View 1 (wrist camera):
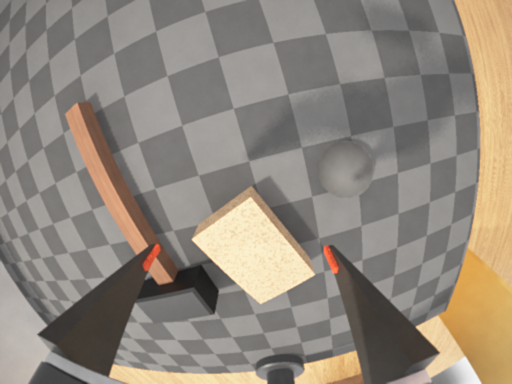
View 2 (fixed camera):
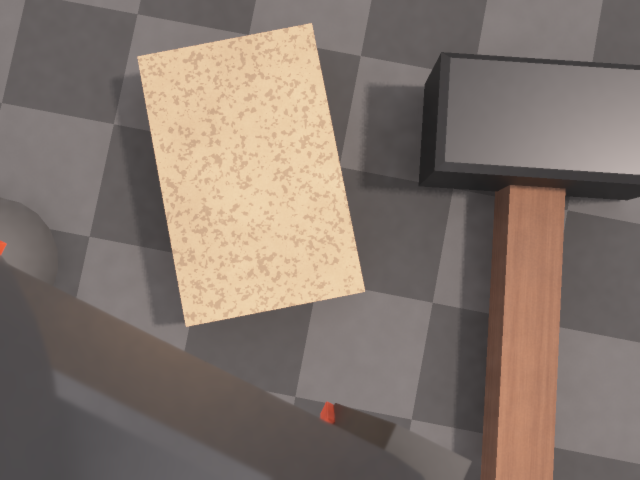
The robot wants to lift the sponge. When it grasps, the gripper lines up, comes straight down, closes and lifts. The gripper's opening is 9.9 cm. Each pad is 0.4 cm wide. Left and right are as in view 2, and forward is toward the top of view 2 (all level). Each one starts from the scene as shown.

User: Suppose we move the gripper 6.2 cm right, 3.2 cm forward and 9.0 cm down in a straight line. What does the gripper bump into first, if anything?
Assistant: The sponge

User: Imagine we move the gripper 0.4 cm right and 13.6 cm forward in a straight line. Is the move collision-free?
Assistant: Yes.

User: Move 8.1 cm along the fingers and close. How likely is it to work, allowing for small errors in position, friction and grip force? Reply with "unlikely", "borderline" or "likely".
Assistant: unlikely
